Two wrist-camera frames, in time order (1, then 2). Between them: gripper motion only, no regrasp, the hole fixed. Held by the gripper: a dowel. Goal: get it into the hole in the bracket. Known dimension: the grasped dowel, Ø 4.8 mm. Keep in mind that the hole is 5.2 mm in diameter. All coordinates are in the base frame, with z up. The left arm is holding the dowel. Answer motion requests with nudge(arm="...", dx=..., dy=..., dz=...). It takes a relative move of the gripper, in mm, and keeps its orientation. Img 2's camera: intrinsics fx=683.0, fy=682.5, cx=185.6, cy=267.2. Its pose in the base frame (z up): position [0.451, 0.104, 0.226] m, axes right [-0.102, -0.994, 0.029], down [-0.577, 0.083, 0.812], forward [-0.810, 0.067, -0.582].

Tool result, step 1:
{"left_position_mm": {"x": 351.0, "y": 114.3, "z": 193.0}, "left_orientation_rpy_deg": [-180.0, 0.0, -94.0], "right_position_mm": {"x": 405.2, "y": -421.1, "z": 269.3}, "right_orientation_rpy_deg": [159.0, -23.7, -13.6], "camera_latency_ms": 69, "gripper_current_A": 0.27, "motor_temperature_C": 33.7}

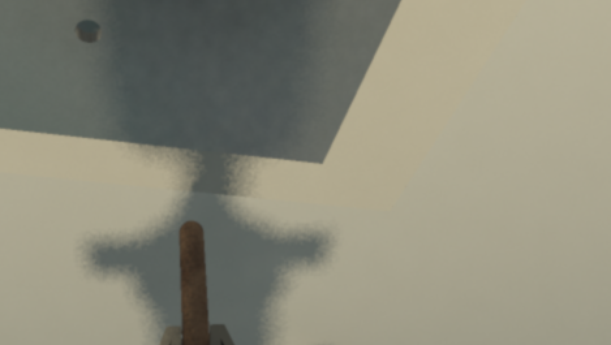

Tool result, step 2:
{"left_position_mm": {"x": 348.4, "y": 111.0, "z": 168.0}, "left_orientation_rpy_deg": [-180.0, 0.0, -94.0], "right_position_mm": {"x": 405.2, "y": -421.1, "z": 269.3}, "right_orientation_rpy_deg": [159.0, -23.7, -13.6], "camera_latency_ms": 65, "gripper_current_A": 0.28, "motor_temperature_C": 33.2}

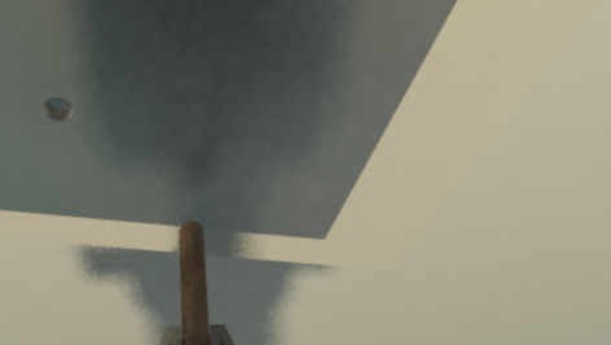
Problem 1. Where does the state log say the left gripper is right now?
{"x": 348.4, "y": 111.0, "z": 168.0}
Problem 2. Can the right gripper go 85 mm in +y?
nudge(arm="right", dx=0.0, dy=85.0, dz=0.0)
